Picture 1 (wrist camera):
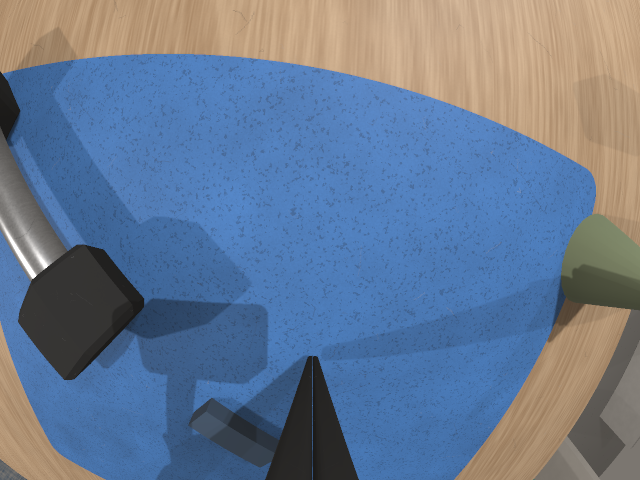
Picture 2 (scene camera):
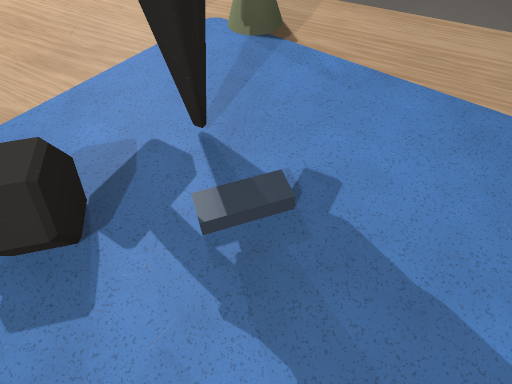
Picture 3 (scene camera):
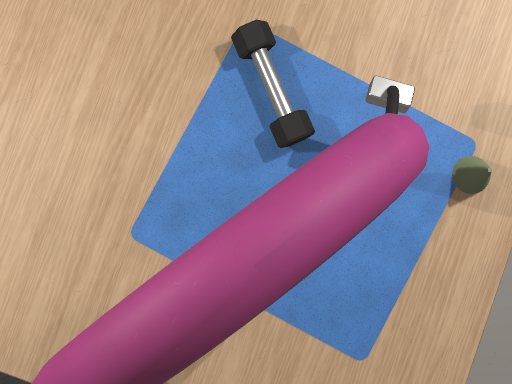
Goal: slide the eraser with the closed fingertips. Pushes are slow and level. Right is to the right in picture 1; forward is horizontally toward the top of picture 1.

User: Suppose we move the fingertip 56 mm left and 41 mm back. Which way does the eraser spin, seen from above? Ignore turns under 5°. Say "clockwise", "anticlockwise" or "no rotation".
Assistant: anticlockwise

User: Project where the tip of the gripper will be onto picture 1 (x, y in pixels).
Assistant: (211, 414)

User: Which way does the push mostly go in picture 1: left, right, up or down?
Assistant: left

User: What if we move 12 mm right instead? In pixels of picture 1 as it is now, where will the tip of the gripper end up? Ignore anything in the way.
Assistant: (340, 361)
